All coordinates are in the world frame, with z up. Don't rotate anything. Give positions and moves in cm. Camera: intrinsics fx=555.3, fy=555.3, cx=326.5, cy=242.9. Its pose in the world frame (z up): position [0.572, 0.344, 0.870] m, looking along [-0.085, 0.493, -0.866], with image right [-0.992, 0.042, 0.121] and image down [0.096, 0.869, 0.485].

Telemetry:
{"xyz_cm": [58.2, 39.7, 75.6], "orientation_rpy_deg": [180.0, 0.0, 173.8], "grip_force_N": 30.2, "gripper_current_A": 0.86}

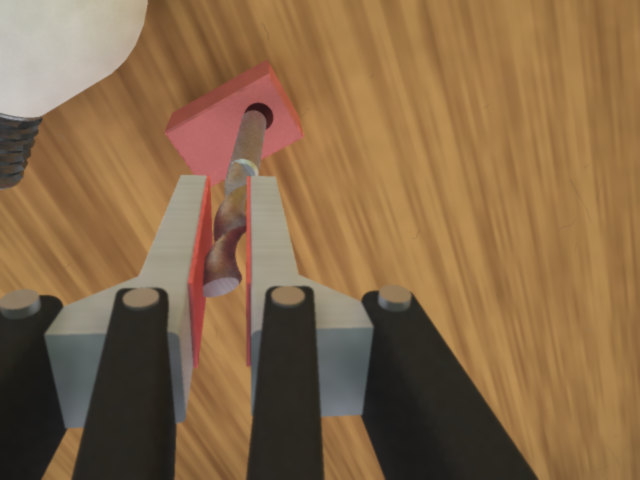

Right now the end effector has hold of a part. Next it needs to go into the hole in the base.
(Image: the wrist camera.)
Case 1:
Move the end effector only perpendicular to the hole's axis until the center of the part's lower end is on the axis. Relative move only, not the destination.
[-0.2, 0.0, 0.0]
